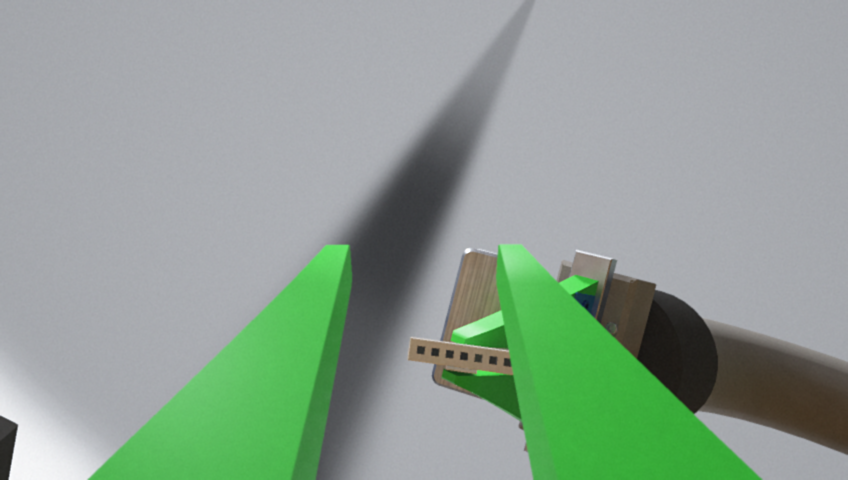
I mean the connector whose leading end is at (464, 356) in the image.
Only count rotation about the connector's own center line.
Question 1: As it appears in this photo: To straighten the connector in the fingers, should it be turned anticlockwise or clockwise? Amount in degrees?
Clockwise, 7°
